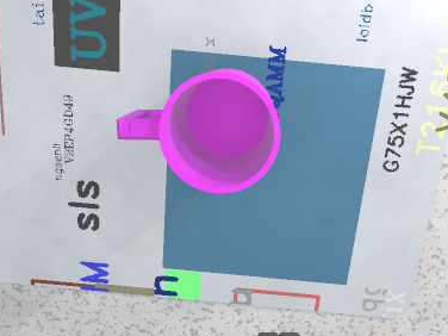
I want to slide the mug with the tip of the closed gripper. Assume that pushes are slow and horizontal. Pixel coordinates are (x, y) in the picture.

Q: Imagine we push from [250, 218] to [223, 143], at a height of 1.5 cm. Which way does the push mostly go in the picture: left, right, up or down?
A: up

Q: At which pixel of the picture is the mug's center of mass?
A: [214, 122]

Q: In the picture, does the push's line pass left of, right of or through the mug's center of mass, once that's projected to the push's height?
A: Through it

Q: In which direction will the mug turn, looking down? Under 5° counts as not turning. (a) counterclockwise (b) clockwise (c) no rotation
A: c
